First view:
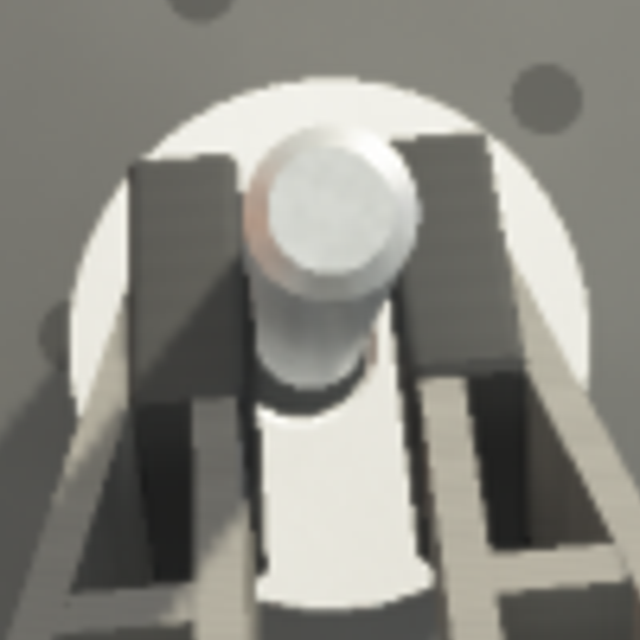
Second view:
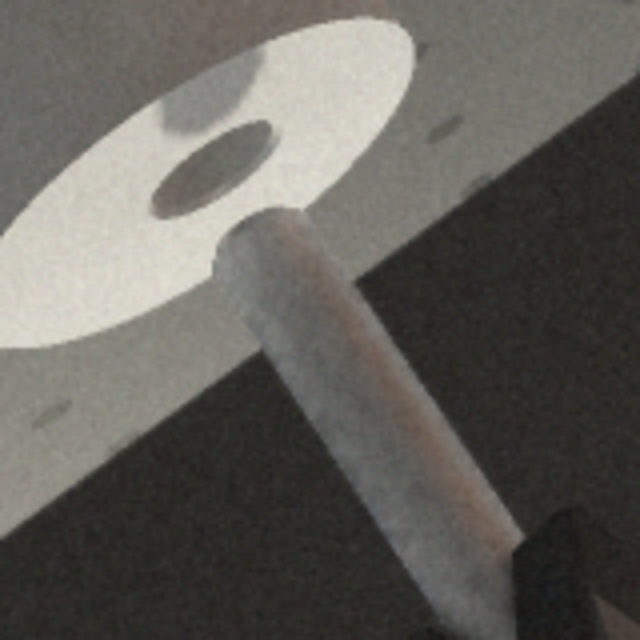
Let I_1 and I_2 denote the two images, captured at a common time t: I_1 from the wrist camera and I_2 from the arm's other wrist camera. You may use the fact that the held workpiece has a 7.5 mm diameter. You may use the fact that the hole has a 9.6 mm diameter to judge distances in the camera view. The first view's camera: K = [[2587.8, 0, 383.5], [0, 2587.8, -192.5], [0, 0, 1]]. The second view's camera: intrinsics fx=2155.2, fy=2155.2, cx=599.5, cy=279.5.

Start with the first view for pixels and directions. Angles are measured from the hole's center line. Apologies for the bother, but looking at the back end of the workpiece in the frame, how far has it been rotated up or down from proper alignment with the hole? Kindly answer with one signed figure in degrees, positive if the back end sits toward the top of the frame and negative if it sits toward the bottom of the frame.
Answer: -2°
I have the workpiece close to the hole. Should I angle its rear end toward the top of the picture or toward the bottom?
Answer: Top
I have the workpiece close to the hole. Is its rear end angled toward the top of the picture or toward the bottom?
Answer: Bottom
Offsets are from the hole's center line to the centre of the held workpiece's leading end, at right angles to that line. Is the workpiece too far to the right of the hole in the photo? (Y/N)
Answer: Y
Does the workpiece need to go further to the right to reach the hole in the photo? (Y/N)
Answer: N
